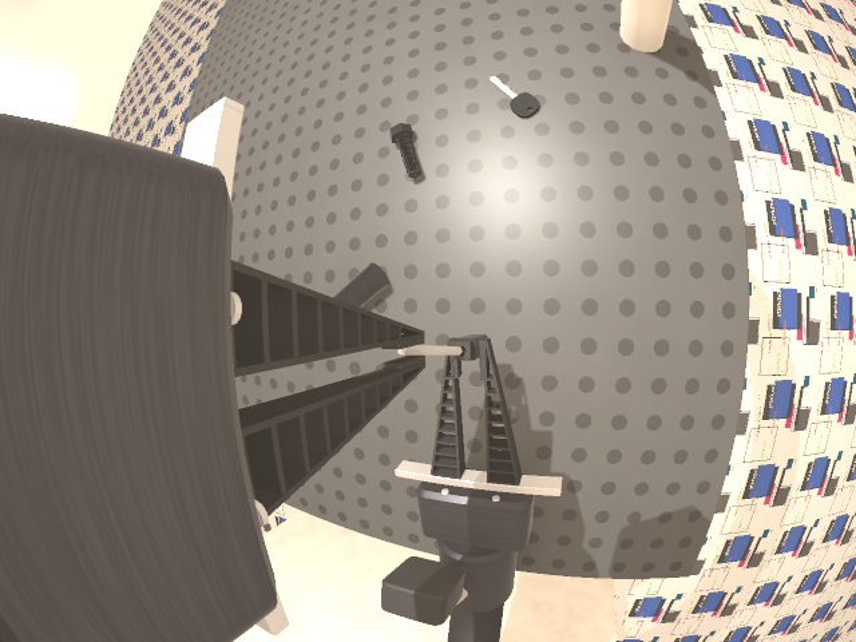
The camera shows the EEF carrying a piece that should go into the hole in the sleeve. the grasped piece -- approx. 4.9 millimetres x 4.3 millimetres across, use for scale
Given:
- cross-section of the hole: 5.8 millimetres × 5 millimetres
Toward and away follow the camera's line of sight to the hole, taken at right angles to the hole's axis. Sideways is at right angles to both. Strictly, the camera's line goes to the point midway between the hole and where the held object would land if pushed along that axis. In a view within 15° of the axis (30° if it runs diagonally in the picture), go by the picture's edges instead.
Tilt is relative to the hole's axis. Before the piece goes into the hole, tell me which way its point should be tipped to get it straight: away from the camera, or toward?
Away
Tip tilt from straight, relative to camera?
6° toward the camera.
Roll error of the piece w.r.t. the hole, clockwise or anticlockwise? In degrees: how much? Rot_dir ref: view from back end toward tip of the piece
Unclear from this view: probably between 11 degrees clockwise and 25 degrees anticlockwise. A closer look or another angle would help.
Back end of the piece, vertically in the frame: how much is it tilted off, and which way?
9°, up
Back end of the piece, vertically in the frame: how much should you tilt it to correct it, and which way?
9°, down
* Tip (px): (458,350)
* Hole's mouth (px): (461,350)
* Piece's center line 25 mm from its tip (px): (434,350)
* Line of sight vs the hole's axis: 18 degrees
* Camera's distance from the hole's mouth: 18.5 cm
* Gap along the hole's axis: 0.5 mm
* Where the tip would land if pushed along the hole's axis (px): (458,350)
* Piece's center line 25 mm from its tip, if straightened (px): (442,356)
